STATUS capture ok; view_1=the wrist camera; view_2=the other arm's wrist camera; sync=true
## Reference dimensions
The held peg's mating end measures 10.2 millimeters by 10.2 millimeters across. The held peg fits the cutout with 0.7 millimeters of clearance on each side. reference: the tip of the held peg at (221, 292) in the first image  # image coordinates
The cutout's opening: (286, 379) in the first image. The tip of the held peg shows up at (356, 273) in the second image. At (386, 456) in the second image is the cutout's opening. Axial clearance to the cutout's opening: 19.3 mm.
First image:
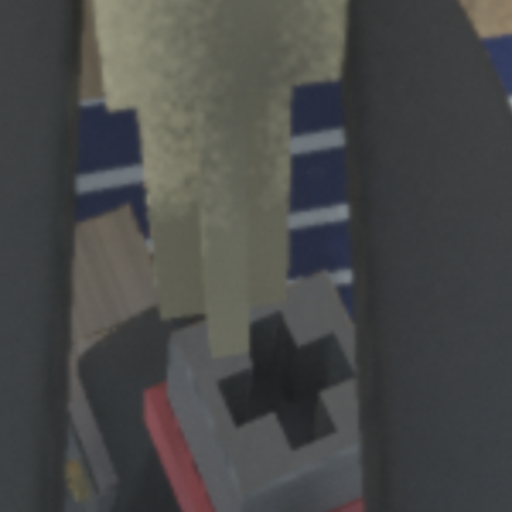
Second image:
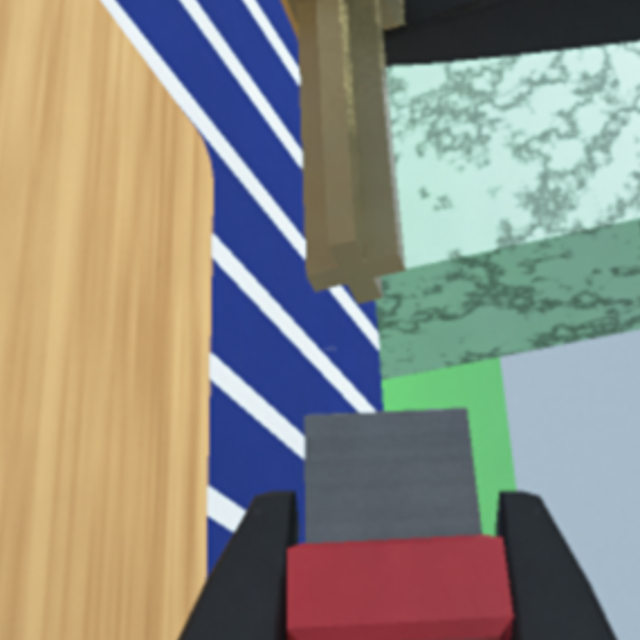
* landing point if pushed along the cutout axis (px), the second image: (363, 419)
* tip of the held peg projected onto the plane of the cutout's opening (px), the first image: (211, 384)
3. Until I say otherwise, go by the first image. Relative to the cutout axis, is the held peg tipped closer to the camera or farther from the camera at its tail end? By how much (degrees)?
closer, 1°
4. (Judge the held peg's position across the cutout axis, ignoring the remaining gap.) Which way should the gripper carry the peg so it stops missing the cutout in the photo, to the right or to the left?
It should carry it to the right.
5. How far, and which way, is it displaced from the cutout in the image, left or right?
6 mm left
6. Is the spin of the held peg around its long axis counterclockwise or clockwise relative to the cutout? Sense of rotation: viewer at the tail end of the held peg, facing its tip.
clockwise
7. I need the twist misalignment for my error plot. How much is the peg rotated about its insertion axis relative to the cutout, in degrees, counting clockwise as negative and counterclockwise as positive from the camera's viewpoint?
-16°
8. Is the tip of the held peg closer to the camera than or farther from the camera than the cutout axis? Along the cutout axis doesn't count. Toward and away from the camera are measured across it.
closer
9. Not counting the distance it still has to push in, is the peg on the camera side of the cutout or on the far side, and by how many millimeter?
On the camera side, 2 mm.
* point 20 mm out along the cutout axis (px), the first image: (303, 283)
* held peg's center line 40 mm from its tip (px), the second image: (339, 29)
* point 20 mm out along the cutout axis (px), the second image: (376, 306)
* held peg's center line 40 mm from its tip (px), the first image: (210, 44)
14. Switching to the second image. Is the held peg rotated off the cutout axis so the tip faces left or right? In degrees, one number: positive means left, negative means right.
-1
